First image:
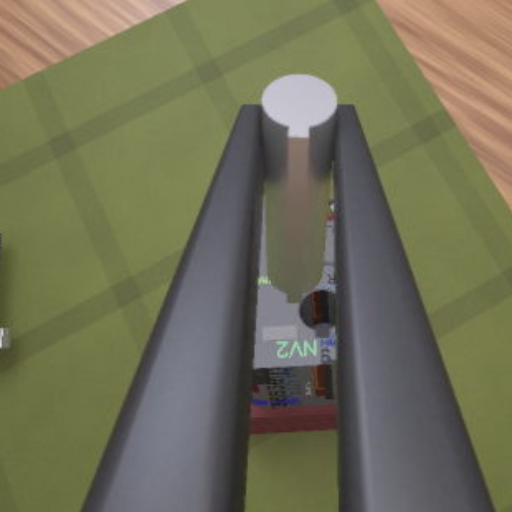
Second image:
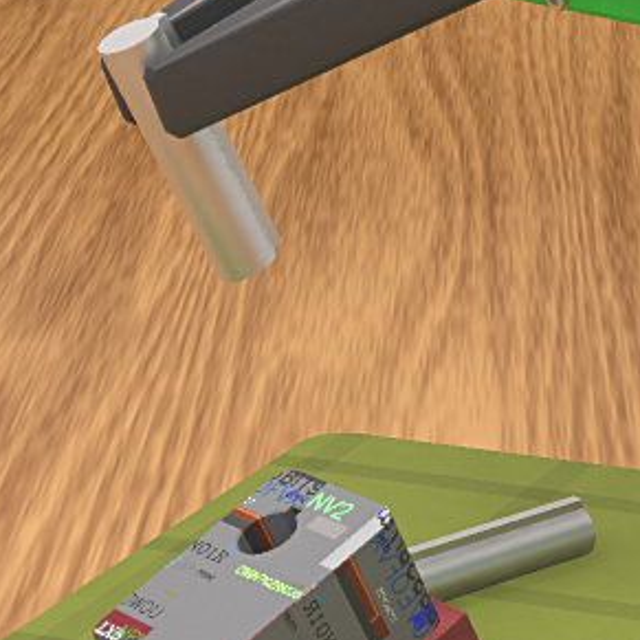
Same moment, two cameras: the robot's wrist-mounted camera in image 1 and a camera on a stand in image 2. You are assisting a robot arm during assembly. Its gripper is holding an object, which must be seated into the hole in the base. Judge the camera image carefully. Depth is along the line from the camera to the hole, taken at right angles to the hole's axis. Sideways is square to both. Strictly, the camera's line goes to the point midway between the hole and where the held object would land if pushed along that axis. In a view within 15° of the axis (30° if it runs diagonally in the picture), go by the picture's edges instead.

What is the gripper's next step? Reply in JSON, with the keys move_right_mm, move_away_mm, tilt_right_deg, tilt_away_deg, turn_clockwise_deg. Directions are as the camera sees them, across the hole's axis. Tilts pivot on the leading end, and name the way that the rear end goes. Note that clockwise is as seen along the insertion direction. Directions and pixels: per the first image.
{"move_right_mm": 4.9, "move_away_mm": 17.2, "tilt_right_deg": -5, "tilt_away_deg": 1, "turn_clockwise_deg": -2}
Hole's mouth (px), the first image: [321, 309]
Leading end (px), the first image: [295, 269]
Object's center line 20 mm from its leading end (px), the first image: [296, 206]
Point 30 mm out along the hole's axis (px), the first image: [316, 243]
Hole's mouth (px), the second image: [266, 531]
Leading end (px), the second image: [247, 264]
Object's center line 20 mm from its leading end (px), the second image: [196, 166]
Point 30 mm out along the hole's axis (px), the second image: [200, 401]
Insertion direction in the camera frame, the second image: [0.29, 0.77, 0.57]
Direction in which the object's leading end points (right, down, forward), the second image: [0.35, 0.79, 0.51]
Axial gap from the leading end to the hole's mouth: 48 mm
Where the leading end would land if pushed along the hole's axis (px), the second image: [349, 478]
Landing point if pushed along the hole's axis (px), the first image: [308, 376]

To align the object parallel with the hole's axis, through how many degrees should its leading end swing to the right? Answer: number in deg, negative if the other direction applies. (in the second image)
-2

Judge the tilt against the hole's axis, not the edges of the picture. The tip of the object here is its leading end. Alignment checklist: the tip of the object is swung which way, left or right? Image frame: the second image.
right
